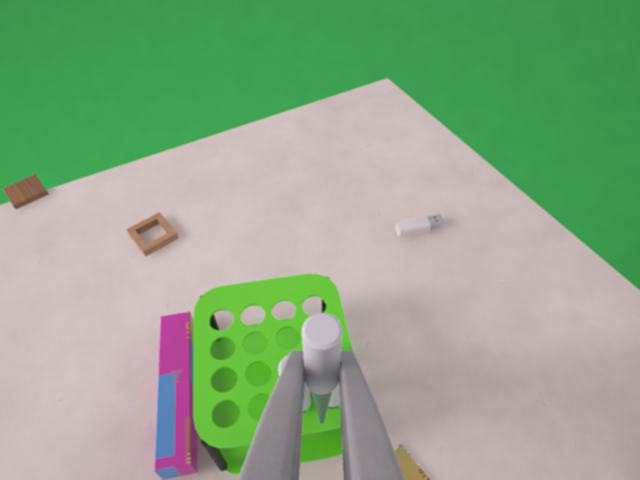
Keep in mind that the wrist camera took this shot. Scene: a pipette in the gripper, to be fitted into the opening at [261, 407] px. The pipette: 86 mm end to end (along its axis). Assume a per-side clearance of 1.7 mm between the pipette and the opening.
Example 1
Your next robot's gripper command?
Shift the pipette 27 mm to the left and 14 mm away from the viewer. Then slide it straight in.

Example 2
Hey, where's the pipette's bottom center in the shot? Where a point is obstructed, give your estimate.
[321, 421]

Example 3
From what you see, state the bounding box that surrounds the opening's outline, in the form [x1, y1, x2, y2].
[247, 393, 275, 421]

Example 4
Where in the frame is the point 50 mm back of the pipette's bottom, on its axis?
[321, 376]

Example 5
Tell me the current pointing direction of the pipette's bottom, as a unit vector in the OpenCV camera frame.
[0.00, 0.64, 0.77]

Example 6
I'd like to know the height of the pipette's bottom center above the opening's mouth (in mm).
5 mm

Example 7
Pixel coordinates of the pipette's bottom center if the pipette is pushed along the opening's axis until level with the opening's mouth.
[321, 425]
